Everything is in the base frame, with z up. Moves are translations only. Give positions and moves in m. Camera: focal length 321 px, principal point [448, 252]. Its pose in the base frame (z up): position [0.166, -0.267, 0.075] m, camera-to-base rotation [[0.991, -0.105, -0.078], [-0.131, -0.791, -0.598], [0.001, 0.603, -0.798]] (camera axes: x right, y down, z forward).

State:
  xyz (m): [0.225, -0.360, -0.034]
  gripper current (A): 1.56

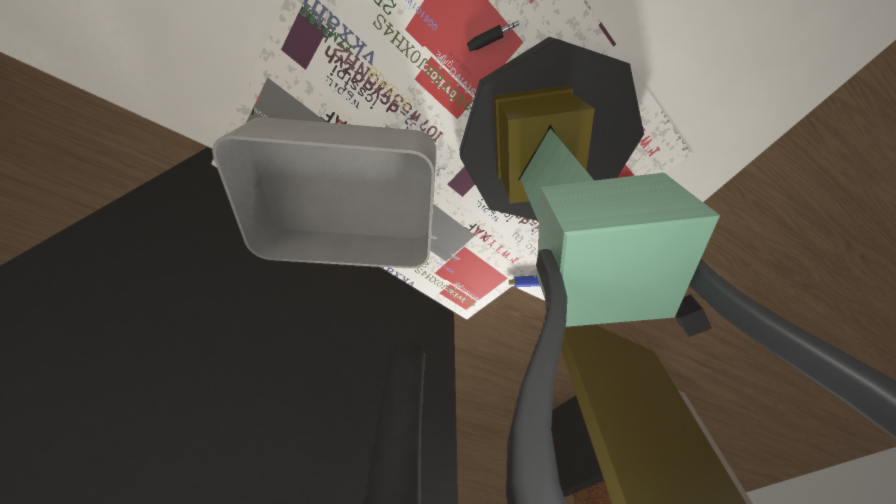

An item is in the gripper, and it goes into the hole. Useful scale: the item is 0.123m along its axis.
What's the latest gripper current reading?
1.56 A
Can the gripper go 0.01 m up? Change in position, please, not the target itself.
[0.000, 0.000, 0.010]
